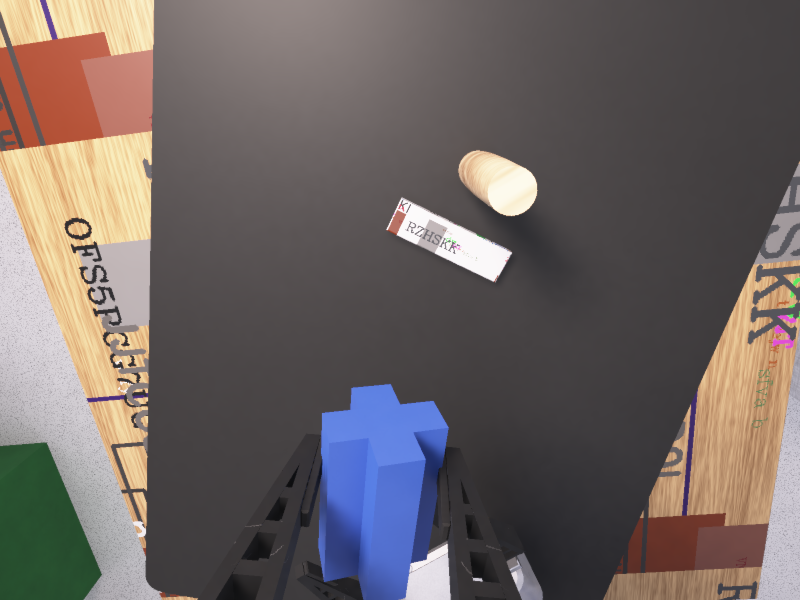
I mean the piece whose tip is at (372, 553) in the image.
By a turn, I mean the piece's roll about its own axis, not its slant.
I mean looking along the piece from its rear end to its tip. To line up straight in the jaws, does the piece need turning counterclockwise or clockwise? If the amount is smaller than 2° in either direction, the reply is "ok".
Clockwise
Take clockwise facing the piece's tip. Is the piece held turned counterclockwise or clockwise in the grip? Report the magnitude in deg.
Clockwise, 19°
